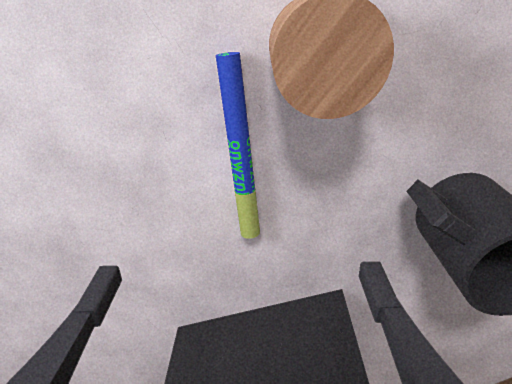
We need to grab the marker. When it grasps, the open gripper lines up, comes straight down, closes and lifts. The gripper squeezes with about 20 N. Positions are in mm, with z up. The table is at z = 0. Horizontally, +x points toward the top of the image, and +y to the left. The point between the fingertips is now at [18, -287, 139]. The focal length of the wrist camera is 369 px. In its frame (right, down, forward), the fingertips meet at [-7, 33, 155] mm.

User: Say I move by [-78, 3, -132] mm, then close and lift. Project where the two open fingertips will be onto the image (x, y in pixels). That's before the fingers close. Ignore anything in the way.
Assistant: [185, 241] and [305, 238]

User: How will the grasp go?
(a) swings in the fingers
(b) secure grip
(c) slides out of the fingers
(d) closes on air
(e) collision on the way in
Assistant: d

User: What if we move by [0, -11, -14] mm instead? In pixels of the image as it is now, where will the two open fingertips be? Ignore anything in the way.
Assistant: [155, 253] and [376, 249]

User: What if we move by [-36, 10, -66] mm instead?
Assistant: [148, 247] and [309, 245]

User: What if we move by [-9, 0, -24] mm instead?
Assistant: [140, 255] and [344, 251]

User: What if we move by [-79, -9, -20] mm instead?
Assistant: [171, 357] and [347, 355]

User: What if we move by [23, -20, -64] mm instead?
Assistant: [188, 162] and [372, 158]

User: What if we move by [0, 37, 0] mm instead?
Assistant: [34, 272] and [271, 269]

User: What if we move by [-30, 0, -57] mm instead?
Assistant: [161, 249] and [329, 246]
